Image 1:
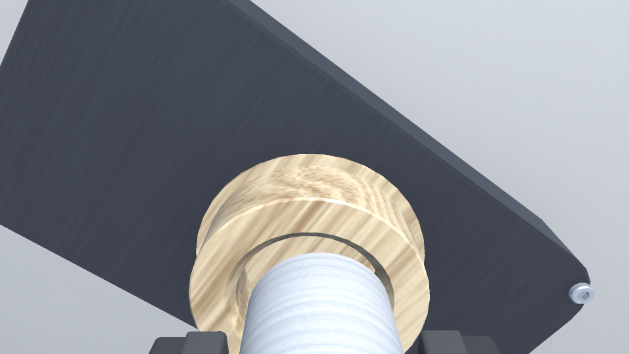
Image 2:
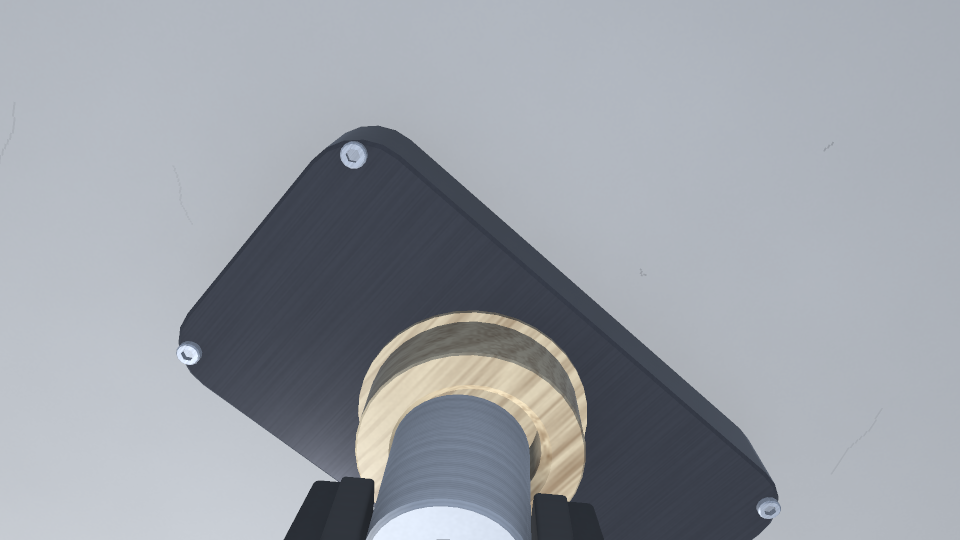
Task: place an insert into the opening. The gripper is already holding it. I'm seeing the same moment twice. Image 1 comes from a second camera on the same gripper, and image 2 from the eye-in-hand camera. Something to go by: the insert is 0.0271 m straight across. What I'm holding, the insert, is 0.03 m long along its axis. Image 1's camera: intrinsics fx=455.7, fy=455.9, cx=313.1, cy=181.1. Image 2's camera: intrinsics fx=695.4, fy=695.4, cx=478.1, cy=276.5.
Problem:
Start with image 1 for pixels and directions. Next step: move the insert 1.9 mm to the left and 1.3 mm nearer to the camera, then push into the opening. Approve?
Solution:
Not yet. Tilt the insert's back end 2.6° further from the camera, pivoting on its leading end. Then make that move, and slide it straight in.
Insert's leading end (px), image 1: (319, 314)
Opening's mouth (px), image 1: (309, 305)
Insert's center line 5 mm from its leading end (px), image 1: (319, 331)
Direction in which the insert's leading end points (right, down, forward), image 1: [-0.02, -0.38, 0.93]
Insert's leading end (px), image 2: (460, 453)
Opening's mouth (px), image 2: (470, 457)
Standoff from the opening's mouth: 0.9 mm
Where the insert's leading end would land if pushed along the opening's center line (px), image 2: (461, 450)
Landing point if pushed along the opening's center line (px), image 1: (319, 311)
